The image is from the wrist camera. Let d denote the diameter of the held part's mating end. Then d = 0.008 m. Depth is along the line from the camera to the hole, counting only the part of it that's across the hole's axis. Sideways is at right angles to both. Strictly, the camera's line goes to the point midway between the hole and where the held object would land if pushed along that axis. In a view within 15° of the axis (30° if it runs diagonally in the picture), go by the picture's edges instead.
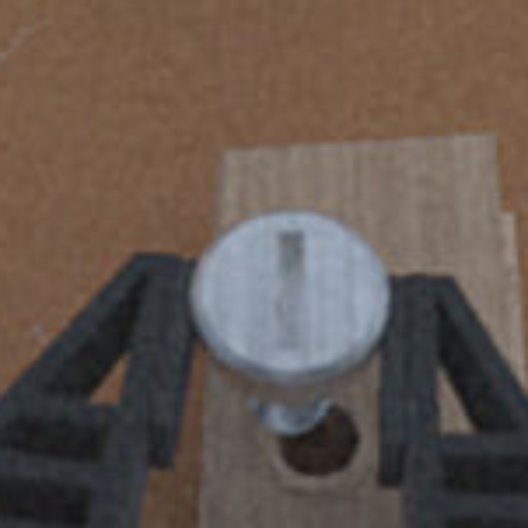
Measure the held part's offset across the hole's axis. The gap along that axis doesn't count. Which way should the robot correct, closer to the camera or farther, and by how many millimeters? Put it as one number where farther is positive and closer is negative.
-1 mm
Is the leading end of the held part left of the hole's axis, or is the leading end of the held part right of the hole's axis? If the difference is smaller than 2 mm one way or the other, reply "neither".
neither
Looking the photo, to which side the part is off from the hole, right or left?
Left
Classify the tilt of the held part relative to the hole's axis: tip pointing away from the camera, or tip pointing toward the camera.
away
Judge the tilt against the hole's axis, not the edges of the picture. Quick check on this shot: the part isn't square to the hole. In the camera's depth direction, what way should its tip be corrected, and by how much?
Toward the camera, 5°
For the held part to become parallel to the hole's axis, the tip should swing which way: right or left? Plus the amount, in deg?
8° right
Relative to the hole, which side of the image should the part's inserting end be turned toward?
Right
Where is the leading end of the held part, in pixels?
(288, 396)
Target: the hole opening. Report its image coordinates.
(318, 439)
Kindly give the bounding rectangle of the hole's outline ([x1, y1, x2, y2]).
[277, 402, 359, 477]
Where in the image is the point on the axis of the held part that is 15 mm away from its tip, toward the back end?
(289, 348)
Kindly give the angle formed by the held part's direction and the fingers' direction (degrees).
64
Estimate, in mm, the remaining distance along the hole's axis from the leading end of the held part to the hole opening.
14 mm
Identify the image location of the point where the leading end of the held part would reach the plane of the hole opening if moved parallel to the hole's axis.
(309, 435)
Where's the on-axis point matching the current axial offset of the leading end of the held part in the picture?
(298, 400)
